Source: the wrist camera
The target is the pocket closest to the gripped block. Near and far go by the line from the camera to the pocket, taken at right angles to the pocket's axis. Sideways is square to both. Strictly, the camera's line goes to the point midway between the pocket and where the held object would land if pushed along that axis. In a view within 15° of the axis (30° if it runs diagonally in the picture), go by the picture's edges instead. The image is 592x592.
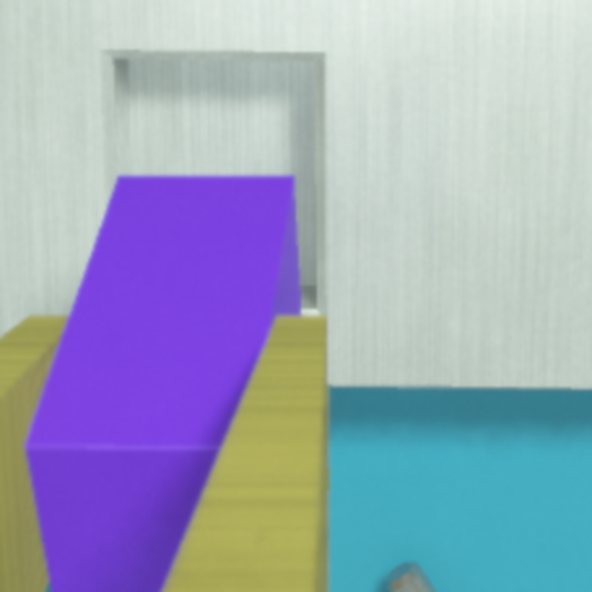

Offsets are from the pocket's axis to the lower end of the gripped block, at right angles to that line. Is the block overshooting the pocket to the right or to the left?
right

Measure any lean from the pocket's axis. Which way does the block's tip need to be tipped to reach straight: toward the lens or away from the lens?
Away from the lens, by 17°.

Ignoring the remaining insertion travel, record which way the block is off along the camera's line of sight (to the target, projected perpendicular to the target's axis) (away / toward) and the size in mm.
Away, 1.0 mm

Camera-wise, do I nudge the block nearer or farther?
nearer

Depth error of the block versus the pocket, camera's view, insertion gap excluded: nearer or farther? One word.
farther
